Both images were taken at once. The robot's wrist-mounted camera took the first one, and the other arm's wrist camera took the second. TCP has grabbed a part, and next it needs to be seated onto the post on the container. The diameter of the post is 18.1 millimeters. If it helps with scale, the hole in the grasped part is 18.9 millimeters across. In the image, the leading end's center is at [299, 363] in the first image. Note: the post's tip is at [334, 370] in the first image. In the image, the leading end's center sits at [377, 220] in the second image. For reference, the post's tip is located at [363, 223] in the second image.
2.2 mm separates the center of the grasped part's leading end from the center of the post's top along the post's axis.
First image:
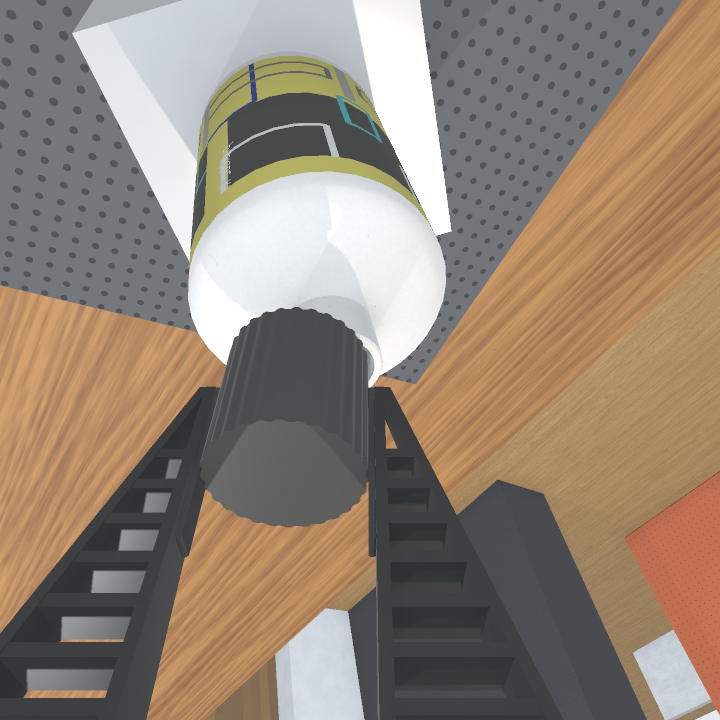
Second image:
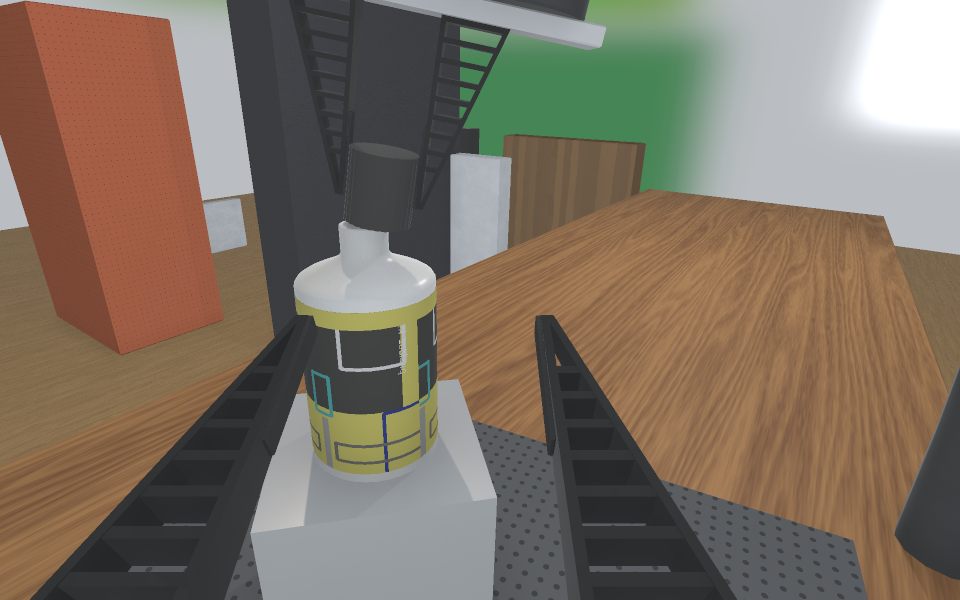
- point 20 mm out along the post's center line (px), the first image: [351, 455]
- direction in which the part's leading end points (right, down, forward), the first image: [0.00, -0.65, 0.76]
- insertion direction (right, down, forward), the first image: [-0.17, -0.67, 0.72]
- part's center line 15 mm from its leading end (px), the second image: [382, 180]
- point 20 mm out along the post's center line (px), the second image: [359, 168]
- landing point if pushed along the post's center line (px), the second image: [377, 226]
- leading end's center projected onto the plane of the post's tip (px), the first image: [298, 354]

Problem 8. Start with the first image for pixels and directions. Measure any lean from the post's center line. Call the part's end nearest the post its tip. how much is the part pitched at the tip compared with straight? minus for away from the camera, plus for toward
-3°

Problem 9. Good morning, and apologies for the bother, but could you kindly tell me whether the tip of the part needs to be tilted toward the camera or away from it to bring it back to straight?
Toward

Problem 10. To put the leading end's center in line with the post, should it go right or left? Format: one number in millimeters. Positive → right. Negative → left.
6.1

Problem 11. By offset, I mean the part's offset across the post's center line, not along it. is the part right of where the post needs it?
no

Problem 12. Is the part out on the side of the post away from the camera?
No
